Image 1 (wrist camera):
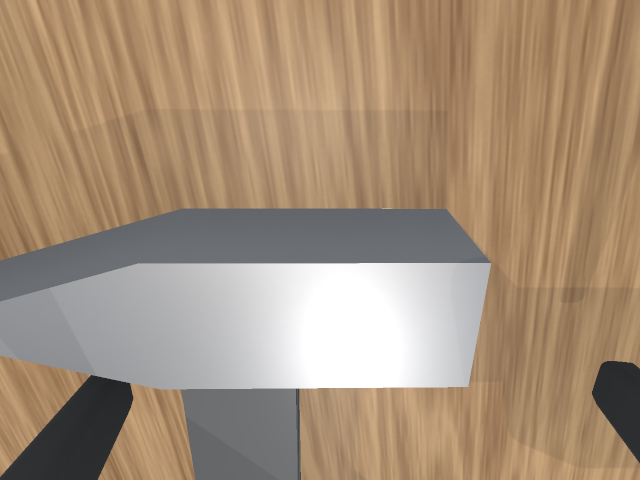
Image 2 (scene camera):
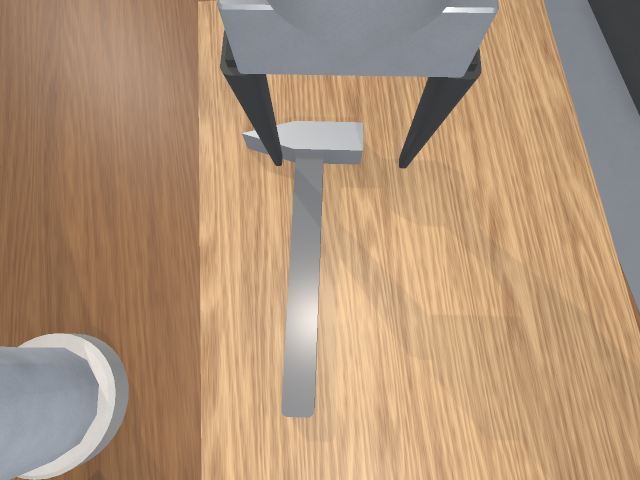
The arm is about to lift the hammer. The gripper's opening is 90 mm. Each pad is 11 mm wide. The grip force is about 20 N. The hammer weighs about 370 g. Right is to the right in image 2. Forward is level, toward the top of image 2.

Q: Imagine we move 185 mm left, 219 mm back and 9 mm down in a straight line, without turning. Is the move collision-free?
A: No
